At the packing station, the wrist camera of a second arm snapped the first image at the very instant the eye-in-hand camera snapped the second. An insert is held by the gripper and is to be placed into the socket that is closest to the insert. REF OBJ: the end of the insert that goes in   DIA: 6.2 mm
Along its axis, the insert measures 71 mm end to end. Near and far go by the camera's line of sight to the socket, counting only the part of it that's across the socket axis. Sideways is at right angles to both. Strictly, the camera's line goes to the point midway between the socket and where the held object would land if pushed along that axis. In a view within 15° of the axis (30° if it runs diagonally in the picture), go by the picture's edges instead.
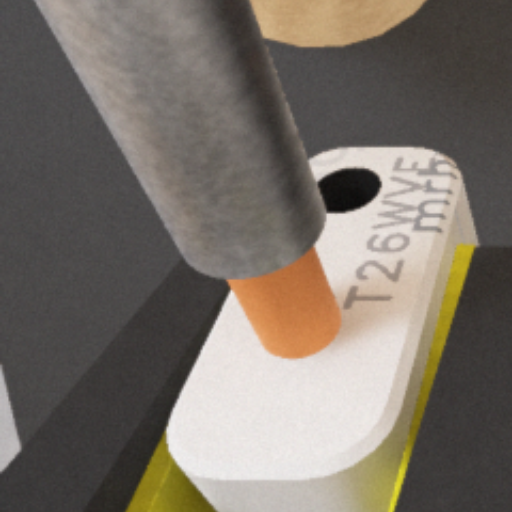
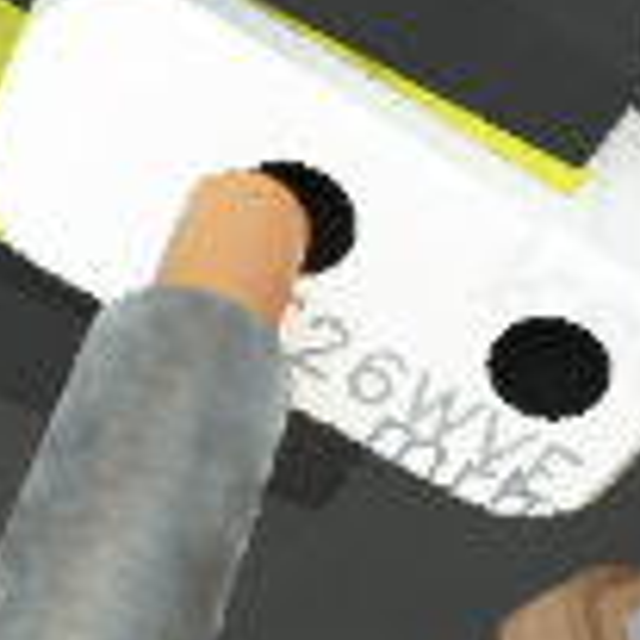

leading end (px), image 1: (301, 328)
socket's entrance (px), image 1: (295, 313)
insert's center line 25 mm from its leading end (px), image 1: (184, 76)
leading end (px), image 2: (246, 221)
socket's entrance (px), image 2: (291, 219)
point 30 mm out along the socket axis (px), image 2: (191, 622)
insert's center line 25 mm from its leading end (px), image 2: (120, 558)
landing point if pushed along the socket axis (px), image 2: (247, 217)
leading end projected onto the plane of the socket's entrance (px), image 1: (303, 330)

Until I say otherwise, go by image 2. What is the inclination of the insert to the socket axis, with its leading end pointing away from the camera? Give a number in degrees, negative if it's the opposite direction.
-3

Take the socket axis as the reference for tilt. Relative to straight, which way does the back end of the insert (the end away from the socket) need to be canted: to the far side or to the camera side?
Camera side
